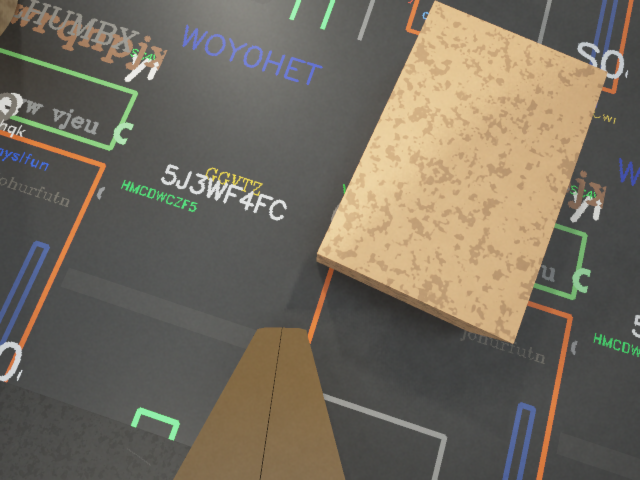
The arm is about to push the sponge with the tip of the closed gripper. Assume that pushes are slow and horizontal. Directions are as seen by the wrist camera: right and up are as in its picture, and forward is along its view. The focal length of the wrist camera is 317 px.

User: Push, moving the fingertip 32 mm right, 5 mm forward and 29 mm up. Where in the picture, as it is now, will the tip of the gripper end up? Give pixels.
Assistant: (373, 249)

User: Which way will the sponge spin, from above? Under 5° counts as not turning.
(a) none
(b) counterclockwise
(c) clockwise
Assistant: a
